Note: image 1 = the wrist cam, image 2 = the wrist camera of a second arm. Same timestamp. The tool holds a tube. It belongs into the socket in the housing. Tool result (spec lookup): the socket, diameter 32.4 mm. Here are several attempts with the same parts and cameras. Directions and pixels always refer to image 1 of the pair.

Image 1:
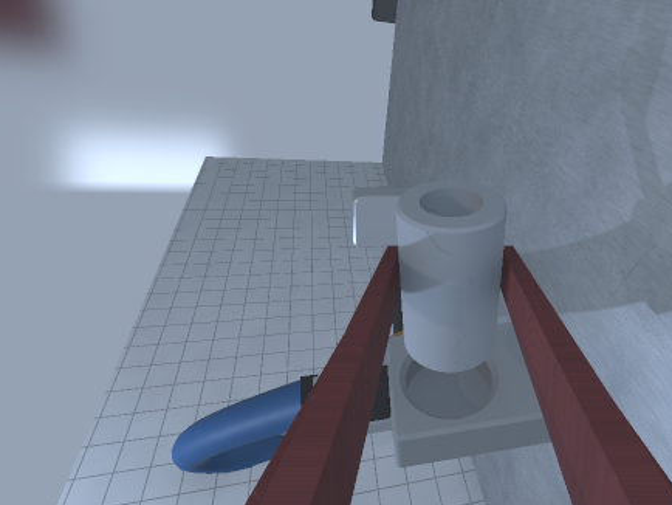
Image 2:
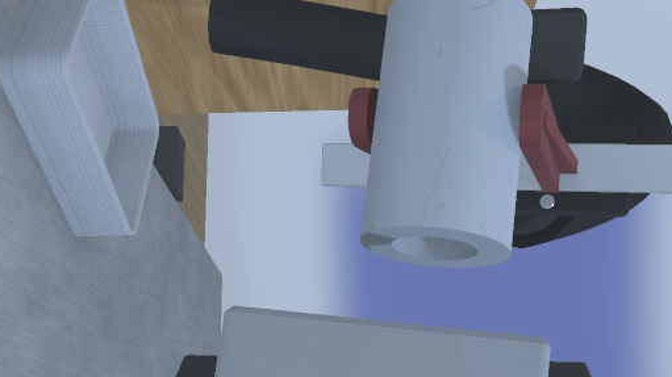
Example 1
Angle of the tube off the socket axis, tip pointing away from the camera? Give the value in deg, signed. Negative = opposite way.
0
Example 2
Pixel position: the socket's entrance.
[448, 374]
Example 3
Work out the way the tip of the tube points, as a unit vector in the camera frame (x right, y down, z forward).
[0.00, 0.86, 0.50]

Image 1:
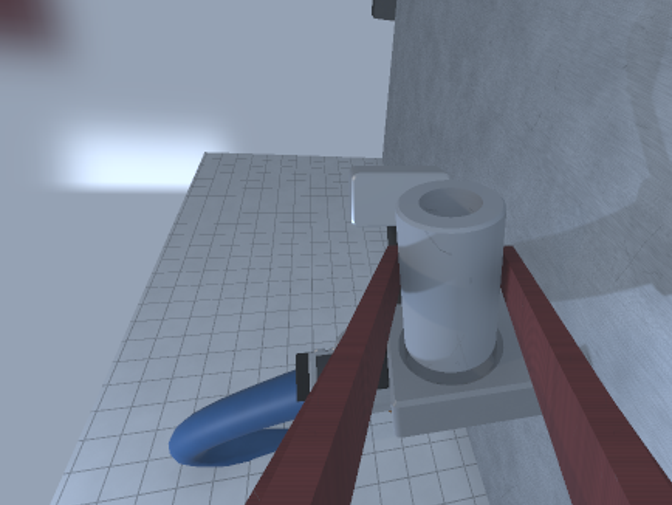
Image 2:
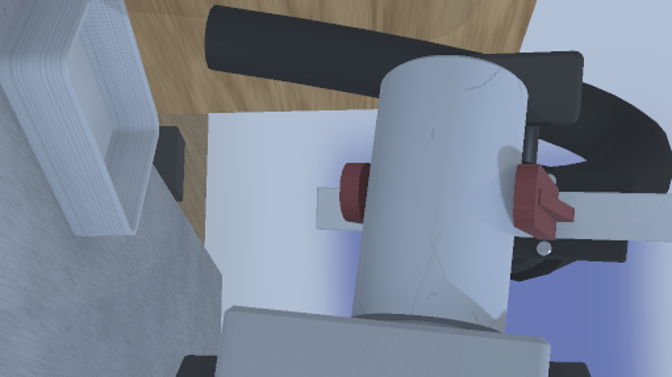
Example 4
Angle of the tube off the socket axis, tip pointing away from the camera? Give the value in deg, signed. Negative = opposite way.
0
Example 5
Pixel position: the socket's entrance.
[450, 341]
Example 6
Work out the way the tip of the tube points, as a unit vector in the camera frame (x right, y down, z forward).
[0.01, 0.86, 0.50]

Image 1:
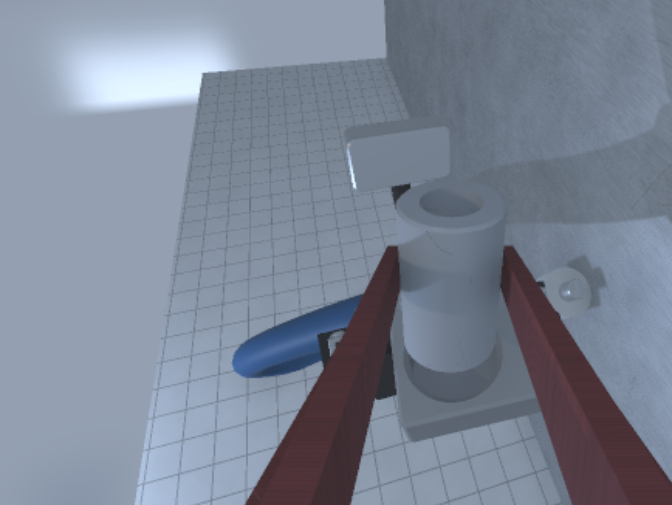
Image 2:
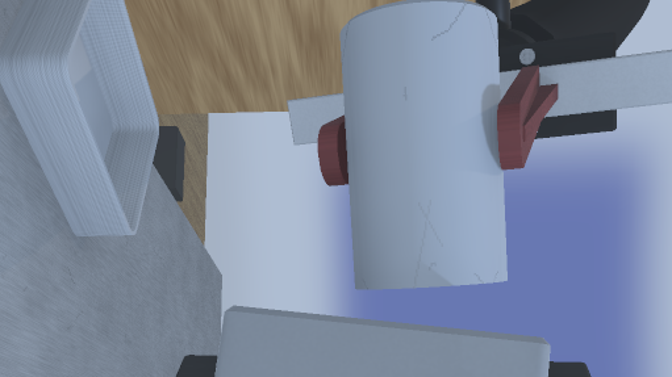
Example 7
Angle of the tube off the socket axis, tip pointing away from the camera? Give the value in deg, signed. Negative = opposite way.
-14
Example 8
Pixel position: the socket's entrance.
[452, 351]
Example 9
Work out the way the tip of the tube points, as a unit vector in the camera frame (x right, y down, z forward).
[0.00, 0.86, 0.50]
